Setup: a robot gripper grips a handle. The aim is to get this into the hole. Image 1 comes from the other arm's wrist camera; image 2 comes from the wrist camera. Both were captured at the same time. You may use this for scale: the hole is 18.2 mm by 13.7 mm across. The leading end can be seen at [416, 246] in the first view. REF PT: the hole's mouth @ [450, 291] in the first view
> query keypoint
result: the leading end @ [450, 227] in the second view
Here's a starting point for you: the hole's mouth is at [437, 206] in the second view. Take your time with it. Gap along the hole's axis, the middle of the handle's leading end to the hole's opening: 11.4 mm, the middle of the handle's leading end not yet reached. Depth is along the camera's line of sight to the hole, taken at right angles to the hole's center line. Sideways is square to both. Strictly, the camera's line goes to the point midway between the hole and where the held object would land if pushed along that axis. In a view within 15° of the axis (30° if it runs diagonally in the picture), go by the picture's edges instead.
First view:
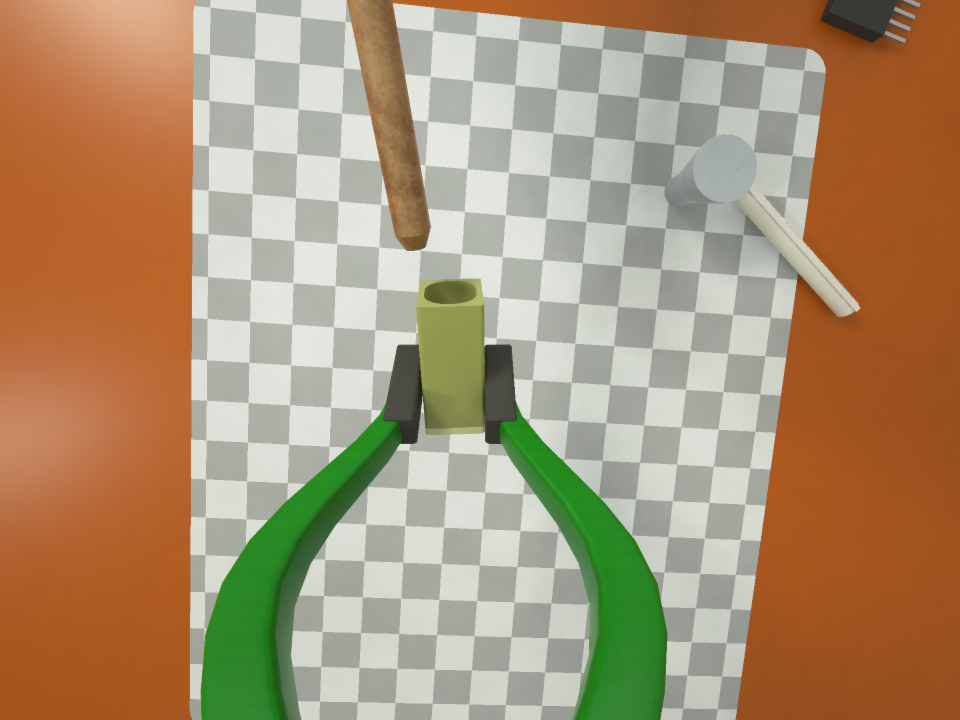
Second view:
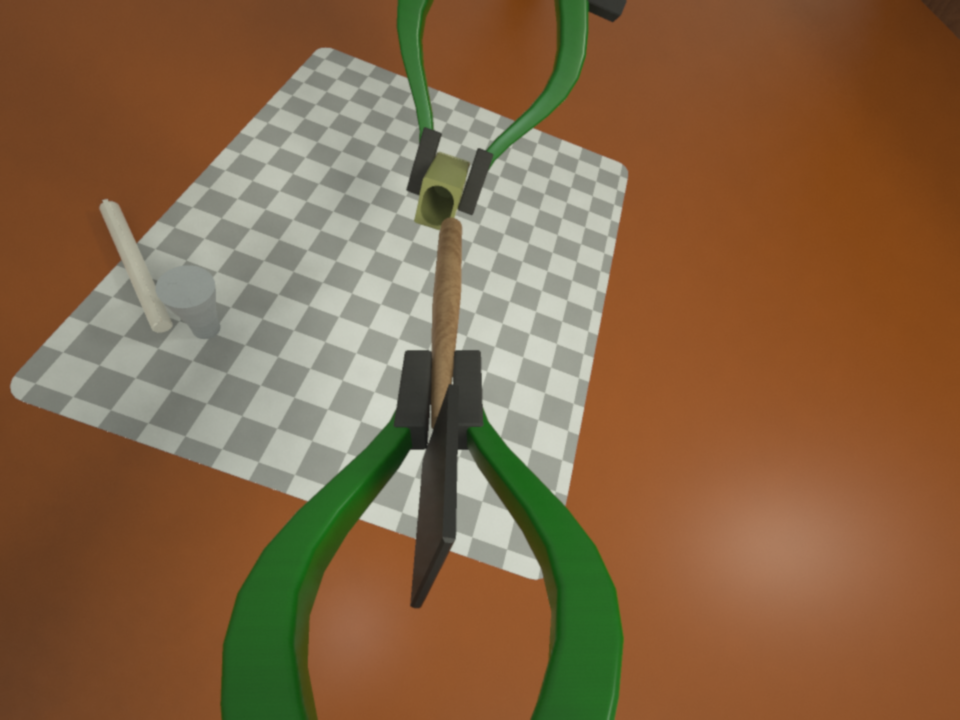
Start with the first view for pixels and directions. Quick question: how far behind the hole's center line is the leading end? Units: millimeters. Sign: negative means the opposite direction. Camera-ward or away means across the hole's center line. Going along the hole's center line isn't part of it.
+3.1

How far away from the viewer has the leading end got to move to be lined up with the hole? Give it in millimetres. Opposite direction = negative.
-3.1

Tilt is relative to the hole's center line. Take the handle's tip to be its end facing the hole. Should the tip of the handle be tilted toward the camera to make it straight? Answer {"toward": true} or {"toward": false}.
{"toward": false}

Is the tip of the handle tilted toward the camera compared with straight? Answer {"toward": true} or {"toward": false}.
{"toward": true}

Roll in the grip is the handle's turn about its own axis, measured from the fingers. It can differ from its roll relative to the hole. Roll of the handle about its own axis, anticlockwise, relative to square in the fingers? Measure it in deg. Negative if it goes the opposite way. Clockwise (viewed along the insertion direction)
-15.5

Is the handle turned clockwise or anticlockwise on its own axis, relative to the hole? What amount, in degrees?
0.2 degrees anticlockwise

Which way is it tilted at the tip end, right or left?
right

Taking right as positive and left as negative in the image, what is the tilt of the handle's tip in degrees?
6.5°

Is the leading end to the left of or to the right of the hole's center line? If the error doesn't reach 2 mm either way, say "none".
Left

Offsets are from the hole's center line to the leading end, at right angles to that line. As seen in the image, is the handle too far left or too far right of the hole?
Too far left

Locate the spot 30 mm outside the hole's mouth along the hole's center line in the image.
[445, 170]

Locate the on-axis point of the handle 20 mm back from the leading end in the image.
[400, 164]

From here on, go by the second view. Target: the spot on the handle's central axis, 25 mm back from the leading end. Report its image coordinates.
[448, 257]

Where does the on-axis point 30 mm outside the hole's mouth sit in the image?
[425, 234]

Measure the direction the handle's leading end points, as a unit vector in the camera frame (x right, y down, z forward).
[-0.02, -0.66, 0.75]

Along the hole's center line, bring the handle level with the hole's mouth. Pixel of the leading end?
[454, 217]

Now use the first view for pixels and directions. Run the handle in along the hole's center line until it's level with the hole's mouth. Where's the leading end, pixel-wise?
[419, 289]
